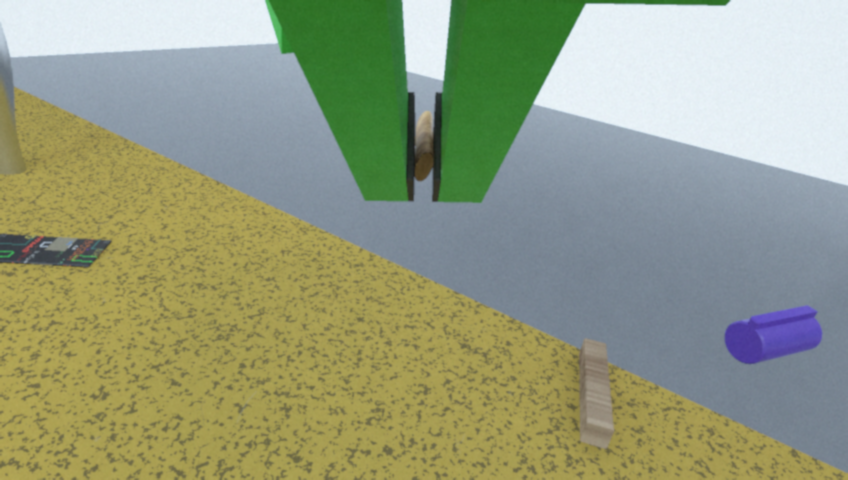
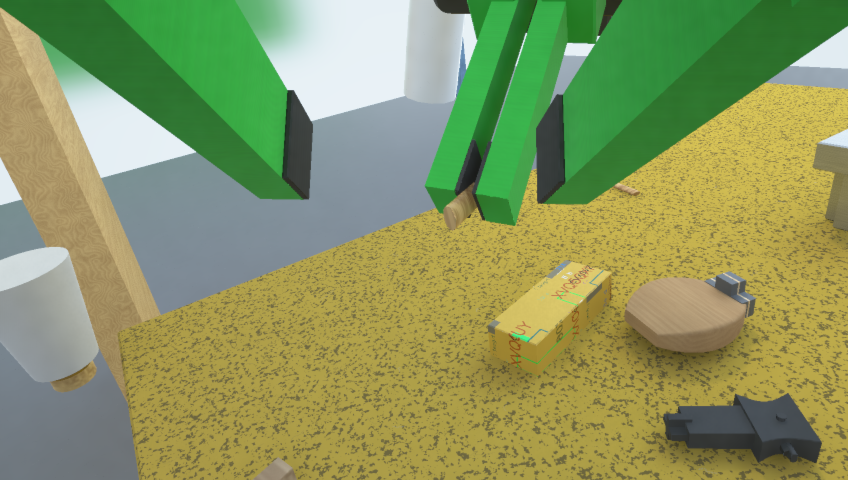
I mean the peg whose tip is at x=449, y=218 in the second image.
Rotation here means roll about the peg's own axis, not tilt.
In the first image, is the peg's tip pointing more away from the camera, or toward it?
Away
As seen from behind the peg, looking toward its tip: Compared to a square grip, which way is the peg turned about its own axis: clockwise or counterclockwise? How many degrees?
Clockwise, 18°
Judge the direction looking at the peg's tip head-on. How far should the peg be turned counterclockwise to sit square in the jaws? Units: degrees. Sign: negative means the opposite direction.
-18
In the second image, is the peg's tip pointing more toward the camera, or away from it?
Toward
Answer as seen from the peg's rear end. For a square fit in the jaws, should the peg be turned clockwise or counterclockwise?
Counterclockwise
